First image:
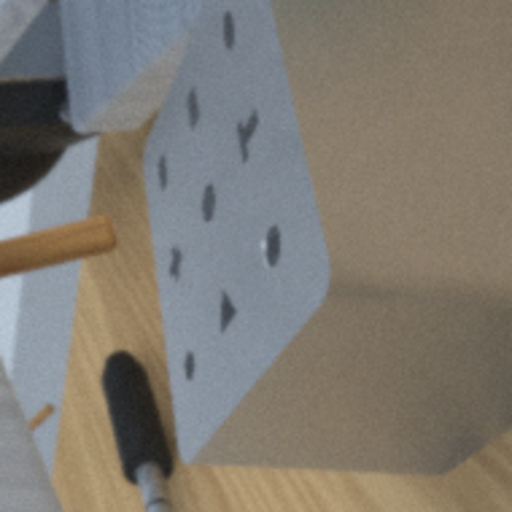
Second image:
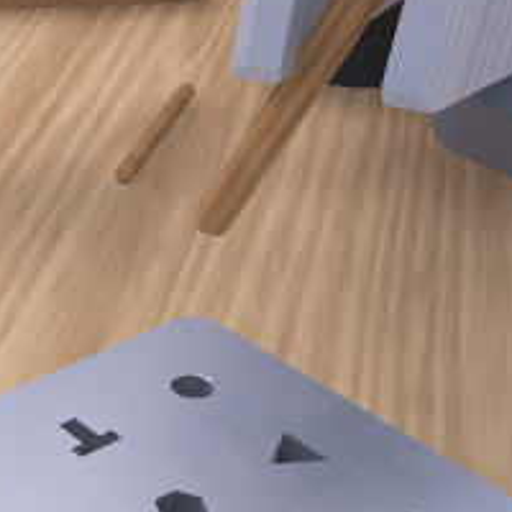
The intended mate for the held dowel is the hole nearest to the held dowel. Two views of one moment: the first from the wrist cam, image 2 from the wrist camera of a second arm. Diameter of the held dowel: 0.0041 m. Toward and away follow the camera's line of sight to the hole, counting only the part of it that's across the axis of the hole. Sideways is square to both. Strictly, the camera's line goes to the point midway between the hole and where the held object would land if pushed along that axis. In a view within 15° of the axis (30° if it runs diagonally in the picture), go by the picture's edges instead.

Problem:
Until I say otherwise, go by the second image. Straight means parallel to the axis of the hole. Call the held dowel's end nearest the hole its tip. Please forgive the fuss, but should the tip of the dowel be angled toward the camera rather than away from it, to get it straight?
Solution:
Yes
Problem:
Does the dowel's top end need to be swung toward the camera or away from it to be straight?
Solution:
The top end needs to be swung away from the camera.
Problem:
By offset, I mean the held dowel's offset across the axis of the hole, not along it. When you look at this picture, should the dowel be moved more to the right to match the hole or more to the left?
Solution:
right
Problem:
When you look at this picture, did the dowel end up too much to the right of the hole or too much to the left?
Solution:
left
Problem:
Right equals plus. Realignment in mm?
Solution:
1.6 mm
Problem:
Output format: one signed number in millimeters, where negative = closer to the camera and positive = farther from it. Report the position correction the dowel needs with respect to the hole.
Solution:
-3.3
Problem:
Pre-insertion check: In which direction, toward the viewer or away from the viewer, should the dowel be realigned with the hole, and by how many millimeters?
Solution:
Toward the viewer, 3.3 mm
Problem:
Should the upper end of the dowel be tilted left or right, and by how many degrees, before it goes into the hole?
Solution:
Left, 20 degrees
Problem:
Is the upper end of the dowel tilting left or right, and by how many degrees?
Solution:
Right, 20 degrees
